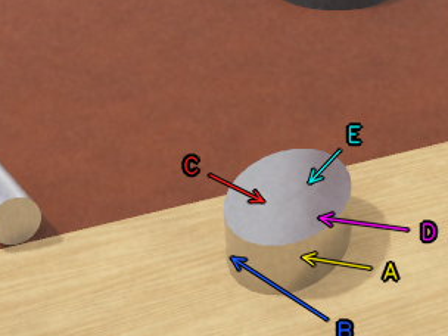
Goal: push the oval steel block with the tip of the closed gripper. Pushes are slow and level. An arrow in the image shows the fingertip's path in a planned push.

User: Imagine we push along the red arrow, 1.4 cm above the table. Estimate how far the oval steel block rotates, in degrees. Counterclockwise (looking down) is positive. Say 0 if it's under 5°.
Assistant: 0
